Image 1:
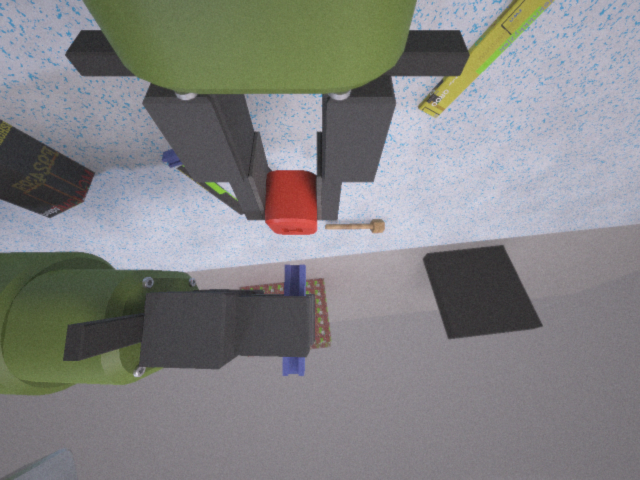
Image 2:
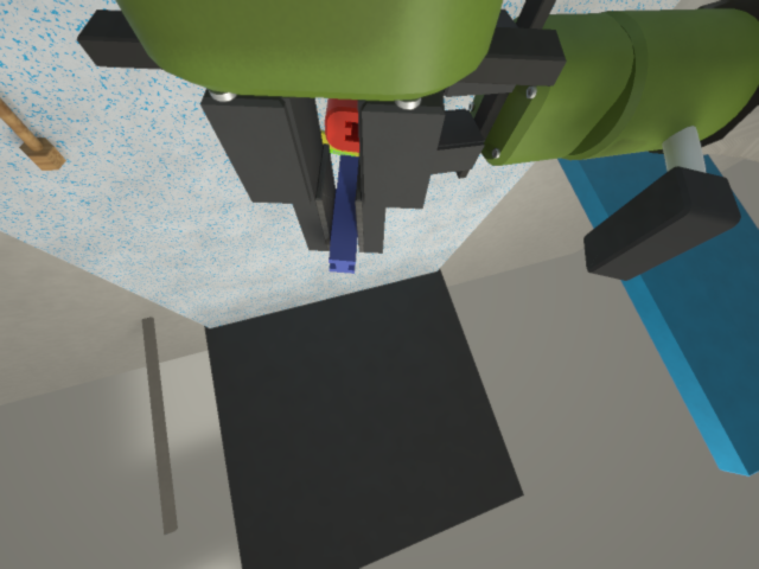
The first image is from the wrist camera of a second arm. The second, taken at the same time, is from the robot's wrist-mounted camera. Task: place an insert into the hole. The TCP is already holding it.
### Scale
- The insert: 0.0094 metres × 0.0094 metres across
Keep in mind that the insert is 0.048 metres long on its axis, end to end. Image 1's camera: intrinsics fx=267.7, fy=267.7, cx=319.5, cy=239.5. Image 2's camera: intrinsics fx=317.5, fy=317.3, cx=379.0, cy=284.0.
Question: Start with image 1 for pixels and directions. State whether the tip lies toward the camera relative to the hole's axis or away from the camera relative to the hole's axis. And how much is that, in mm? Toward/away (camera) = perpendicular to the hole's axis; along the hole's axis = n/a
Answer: away, 1 mm
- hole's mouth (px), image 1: (292, 230)
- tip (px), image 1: (295, 265)
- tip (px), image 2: (351, 164)

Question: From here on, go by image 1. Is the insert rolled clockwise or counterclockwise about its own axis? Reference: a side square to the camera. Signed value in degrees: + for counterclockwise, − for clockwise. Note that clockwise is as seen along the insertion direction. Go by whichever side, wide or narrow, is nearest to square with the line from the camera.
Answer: 5
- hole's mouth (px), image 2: (356, 132)
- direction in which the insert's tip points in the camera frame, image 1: [0.00, -0.99, 0.15]

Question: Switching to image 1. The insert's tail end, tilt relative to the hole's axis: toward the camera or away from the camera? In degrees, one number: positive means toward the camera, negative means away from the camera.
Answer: 0
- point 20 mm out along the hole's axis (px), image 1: (291, 272)
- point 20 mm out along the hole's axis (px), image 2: (353, 167)

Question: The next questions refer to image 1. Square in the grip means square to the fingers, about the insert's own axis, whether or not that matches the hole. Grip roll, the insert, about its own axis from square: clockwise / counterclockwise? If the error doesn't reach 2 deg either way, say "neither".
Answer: clockwise
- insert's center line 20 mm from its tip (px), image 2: (347, 202)
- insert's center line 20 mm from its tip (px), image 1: (295, 308)
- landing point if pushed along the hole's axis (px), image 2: (354, 135)
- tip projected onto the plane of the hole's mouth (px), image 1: (296, 231)
